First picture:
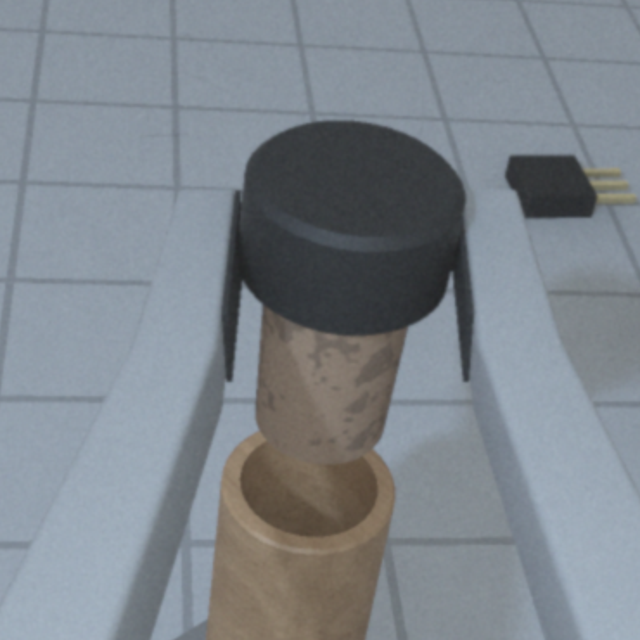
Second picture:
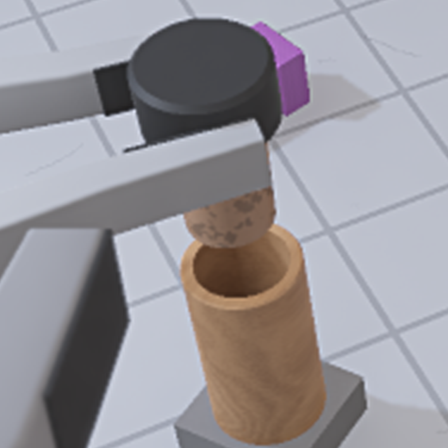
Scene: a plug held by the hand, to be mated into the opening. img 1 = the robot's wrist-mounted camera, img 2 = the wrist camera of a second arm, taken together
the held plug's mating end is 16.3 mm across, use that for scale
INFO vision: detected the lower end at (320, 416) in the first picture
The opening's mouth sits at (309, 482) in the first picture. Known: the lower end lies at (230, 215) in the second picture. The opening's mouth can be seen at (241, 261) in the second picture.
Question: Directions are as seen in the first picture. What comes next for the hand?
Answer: It's lined up and straight, so slide it straight in.
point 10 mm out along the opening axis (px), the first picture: (318, 425)
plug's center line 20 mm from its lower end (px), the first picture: (340, 284)
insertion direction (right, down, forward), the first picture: [-0.12, 0.78, 0.61]
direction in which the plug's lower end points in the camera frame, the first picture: [-0.12, 0.79, 0.61]
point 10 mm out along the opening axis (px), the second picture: (233, 222)
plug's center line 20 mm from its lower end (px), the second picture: (213, 128)
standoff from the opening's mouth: 12 mm
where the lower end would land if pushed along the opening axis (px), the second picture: (240, 262)
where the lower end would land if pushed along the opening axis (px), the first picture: (309, 484)
